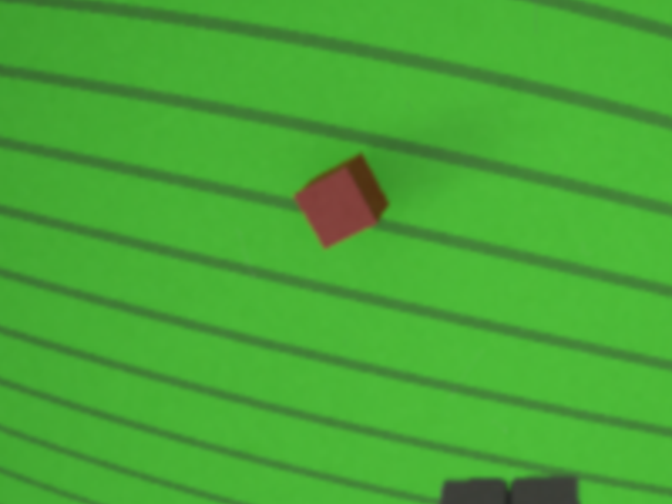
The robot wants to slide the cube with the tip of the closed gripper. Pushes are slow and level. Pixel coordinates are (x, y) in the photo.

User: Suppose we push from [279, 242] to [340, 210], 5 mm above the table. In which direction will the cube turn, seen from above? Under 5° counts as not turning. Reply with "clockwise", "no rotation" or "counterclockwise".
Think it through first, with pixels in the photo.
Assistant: In the photo, it goes mostly right.
The center of mass is at [343, 199]. Projected to the push's height, it's at [346, 195].
The push's line passes below the center of mass.
Pushing right, below the center of mass, turns it counterclockwise.
Answer: counterclockwise
